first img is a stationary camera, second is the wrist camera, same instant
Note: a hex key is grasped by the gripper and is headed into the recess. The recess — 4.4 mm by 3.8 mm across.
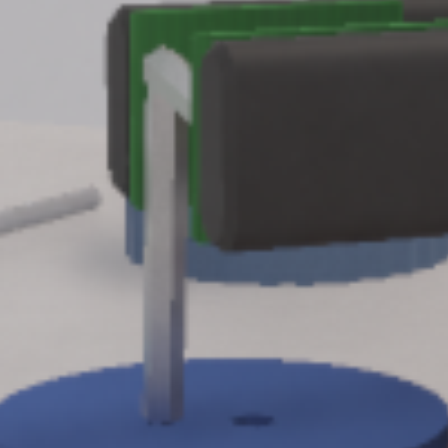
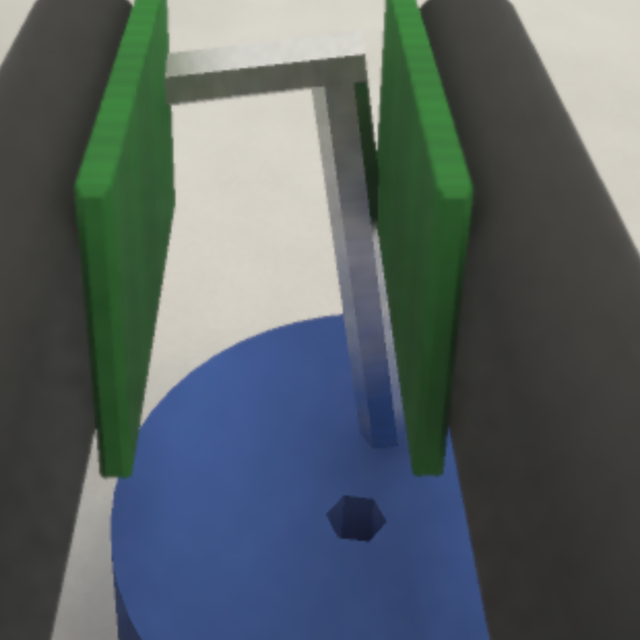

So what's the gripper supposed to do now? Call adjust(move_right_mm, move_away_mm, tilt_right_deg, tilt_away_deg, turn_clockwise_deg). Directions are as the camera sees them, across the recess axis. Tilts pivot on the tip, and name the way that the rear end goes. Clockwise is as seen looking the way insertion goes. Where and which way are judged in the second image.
adjust(-1.7, -7.9, 9, 0, 8)
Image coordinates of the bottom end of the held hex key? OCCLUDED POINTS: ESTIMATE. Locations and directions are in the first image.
(162, 418)
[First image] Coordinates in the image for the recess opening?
(253, 420)
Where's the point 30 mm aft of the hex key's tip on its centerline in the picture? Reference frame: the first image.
(168, 95)
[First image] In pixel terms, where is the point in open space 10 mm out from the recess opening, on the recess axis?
(252, 310)
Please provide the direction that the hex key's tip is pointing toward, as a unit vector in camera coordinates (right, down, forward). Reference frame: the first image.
[-0.04, 0.95, 0.30]
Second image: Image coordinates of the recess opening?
(356, 518)
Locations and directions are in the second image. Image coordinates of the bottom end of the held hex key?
(384, 433)
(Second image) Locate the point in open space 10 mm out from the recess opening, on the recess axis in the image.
(362, 409)
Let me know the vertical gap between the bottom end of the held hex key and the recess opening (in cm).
0.0 cm
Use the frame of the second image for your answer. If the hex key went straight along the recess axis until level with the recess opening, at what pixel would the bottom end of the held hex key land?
(384, 437)
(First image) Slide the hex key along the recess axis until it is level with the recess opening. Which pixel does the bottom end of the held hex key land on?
(162, 422)
